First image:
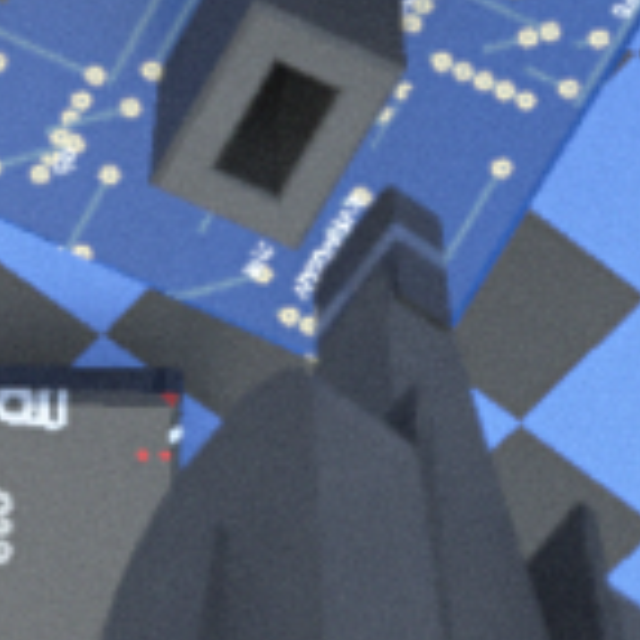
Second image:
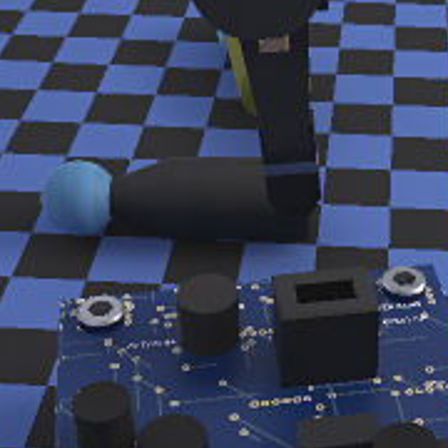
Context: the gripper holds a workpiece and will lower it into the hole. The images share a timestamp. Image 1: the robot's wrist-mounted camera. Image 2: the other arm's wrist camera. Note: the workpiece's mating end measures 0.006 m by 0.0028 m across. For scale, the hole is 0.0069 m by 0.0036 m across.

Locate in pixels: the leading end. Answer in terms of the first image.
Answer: x=375, y=221

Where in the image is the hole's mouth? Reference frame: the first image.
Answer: x=276, y=131

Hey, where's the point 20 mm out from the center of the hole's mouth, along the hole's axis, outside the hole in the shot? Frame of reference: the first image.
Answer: x=272, y=378

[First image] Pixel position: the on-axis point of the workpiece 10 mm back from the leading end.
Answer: x=381, y=328

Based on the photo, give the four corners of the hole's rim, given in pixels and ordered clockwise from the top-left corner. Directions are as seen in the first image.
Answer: x=276, y=61, x=341, y=91, x=277, y=200, x=212, y=170

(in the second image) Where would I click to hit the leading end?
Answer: x=297, y=211

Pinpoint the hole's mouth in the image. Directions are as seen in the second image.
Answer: x=325, y=290

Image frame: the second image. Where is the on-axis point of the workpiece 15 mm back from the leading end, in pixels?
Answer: x=284, y=104

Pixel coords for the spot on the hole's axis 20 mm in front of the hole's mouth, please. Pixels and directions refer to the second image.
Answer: x=327, y=147

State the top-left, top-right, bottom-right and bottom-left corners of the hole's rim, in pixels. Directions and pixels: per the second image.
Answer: x=294, y=283, x=350, y=278, x=356, y=296, x=298, y=302

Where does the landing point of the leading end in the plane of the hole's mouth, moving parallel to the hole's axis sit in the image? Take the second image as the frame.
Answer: x=297, y=272

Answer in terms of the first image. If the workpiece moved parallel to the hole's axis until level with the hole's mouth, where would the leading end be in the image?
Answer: x=371, y=119

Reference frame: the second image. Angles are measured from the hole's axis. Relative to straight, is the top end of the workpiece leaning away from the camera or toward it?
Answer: It leans 4 degrees toward the camera.

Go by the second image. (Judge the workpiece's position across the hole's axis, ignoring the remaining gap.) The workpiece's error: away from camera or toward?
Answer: Away from the camera.

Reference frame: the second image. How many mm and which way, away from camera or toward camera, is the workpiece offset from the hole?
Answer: 3.4 mm away from the camera.

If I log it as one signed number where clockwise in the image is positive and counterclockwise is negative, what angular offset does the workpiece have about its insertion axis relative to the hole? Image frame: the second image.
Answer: 8°

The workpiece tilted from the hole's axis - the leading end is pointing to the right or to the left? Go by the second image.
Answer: right

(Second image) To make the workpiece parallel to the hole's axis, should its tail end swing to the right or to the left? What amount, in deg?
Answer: 5° right

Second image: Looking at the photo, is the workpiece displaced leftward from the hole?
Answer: Yes

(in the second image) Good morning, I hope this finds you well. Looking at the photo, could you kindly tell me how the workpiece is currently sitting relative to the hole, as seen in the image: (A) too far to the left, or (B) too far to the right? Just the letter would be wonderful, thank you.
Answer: A

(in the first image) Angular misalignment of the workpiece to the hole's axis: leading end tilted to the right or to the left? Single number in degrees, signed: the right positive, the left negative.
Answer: 0
